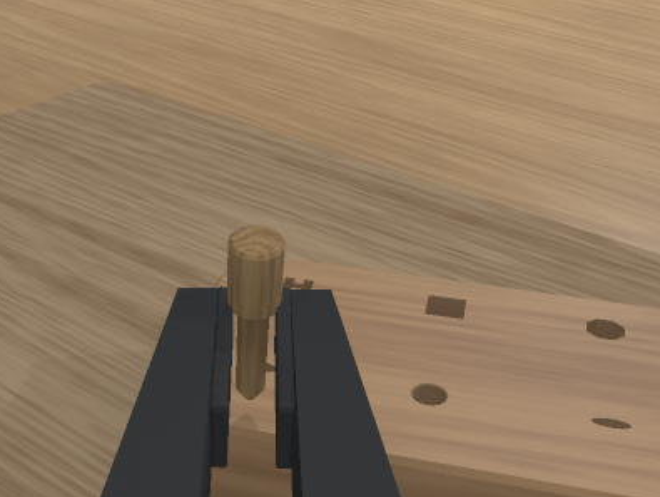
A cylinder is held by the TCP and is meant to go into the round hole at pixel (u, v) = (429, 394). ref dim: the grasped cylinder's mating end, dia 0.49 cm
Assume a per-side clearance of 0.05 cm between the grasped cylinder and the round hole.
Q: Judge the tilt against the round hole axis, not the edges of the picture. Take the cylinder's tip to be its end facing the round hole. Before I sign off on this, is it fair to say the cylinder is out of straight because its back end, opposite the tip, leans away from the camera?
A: No
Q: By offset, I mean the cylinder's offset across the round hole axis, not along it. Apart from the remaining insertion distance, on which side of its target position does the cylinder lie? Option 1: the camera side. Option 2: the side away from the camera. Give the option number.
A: 1
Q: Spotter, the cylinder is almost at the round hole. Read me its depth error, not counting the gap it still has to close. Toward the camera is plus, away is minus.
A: +8.3 mm
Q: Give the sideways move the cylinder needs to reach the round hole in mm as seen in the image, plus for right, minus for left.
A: +29.7 mm
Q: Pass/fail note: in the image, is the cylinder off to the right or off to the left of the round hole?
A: Off to the left
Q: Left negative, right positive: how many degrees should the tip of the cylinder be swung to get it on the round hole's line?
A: 2°
